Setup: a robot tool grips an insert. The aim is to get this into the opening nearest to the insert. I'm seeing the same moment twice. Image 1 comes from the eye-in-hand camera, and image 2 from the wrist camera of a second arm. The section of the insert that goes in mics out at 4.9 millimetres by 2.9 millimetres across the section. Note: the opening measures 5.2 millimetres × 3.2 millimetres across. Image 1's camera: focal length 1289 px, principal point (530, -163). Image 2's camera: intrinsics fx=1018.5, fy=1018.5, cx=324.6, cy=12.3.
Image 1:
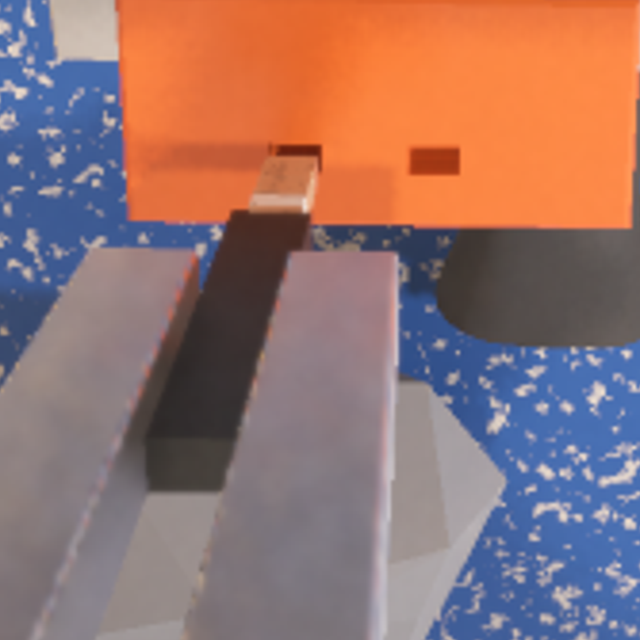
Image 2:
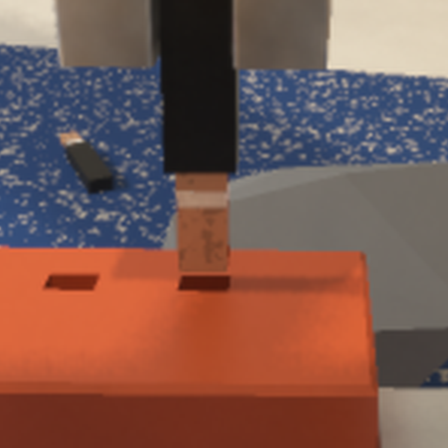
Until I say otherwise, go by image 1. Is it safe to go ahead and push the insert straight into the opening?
Yes. It's lined up and straight, so guide it straight in.
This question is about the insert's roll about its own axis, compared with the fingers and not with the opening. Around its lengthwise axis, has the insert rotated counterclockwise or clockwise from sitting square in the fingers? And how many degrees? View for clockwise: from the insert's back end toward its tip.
0°
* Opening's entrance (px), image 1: (295, 158)
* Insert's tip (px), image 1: (292, 169)
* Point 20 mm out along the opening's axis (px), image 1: (258, 278)
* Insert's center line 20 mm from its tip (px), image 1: (253, 292)
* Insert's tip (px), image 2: (204, 265)
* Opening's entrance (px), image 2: (204, 283)
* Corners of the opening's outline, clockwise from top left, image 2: (181, 274), (231, 275), (228, 291), (177, 291)
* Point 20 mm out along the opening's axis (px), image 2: (201, 100)
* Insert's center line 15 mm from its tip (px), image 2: (201, 128)
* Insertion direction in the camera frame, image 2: [-0.02, 0.96, 0.26]
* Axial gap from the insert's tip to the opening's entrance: 2.0 mm
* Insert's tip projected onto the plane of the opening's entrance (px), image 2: (204, 283)
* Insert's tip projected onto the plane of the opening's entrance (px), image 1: (295, 158)
